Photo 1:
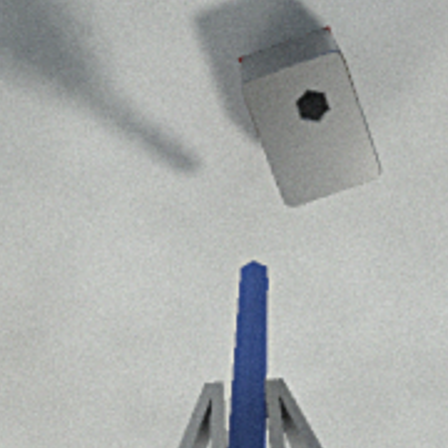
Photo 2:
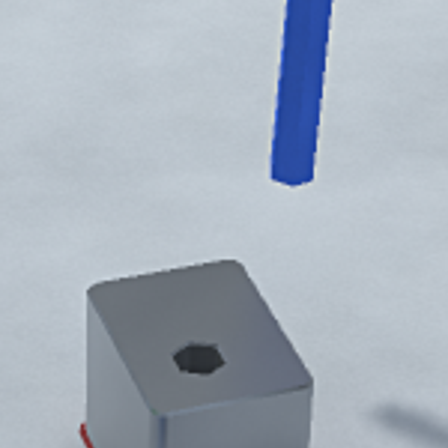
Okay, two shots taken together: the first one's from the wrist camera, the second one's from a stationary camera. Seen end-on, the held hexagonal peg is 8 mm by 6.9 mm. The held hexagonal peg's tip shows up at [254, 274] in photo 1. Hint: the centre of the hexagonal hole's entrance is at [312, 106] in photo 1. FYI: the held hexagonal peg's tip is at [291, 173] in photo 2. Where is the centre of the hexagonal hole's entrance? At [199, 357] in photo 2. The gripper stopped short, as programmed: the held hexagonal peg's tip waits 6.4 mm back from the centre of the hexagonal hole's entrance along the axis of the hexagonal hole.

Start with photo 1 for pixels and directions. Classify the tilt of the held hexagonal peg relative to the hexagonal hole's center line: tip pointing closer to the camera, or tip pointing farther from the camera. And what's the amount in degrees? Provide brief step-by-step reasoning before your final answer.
If it were straight, the held hexagonal peg would be seen about 26° from end-on
It's seen about 27° from end-on
Its tail end leans 27 - 26 = 1° farther from the camera, so its tip points closer to the camera
Answer: Closer, 1°
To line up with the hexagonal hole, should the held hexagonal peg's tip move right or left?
Right
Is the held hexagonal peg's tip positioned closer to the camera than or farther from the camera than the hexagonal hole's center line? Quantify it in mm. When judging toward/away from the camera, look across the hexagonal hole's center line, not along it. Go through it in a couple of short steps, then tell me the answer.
Photo 1: tip at [254, 274], hexagonal hole at [312, 106]
Photo 2: tip at [291, 173], hexagonal hole at [199, 357]
Let g be the gap along the axis, d the offset away from photo 1's camera, and s the offset to the right in photo 1
s ≈ -20.2 mm
In photo 1 it looks 36.5 mm out along the axis: 0.28 g + 0.95 d + 0.16 s = 36.5
In photo 2 it looks 30.9 mm out along the axis: 0.8 g + 0.6 d - 0.09 s = 30.9
Solving: g = 6.4 mm, d = 39.9 mm
Answer: Farther, 39.9 mm
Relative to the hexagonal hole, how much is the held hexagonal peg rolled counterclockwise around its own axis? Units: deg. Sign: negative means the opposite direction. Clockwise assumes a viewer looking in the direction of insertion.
-18
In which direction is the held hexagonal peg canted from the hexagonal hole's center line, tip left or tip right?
Right
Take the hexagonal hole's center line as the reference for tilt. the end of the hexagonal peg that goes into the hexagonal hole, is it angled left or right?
right
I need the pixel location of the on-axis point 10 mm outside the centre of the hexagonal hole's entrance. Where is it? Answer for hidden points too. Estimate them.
[316, 117]
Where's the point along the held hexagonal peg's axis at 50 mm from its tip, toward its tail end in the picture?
[249, 385]
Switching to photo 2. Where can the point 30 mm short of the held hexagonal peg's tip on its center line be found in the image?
[307, 16]
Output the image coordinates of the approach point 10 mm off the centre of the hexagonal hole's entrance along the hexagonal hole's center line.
[200, 305]
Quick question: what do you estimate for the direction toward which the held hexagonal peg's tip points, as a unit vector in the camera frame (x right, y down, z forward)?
[-0.08, 0.85, 0.53]
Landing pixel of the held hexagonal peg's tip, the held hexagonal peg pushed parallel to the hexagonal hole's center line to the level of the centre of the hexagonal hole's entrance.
[289, 206]
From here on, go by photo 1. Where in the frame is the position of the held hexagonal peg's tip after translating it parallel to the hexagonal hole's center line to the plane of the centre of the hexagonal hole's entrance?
[254, 263]
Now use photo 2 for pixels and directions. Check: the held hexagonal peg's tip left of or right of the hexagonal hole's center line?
Right
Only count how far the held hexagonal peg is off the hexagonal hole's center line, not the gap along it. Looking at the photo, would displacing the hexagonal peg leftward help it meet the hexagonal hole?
Yes
